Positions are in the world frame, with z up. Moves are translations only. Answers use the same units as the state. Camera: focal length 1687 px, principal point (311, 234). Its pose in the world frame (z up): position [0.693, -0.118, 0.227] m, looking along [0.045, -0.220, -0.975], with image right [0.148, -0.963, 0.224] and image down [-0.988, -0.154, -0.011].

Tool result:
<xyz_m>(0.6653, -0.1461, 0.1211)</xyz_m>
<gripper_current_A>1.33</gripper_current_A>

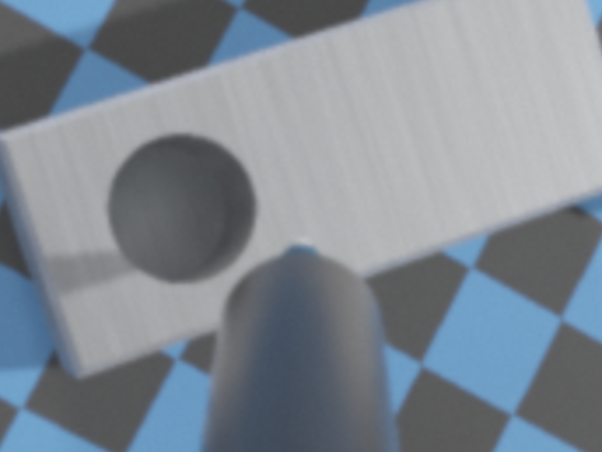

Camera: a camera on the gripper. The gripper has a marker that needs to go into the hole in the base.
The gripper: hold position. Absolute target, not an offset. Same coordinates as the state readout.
(0.6653, -0.1461, 0.1211)
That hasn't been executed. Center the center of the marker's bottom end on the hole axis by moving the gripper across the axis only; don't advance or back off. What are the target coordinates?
(0.6679, -0.1311, 0.1211)
